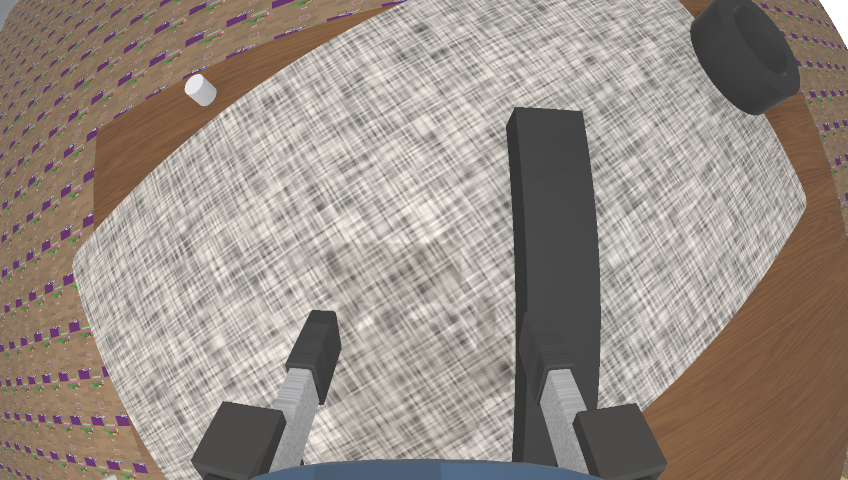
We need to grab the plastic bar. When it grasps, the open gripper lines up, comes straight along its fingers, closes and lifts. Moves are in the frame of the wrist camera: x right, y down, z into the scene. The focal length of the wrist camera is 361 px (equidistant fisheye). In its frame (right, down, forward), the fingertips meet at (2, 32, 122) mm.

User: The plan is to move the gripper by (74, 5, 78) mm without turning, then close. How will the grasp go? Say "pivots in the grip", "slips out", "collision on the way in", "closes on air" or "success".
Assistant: success
